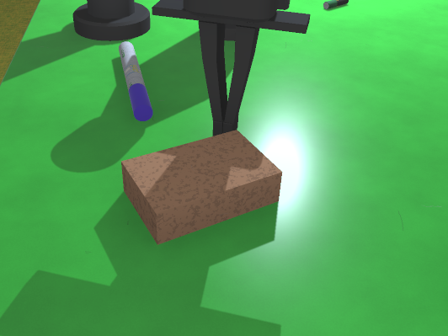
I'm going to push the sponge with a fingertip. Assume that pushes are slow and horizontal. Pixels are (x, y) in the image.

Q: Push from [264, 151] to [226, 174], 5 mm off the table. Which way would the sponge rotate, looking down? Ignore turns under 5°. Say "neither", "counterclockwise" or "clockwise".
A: neither
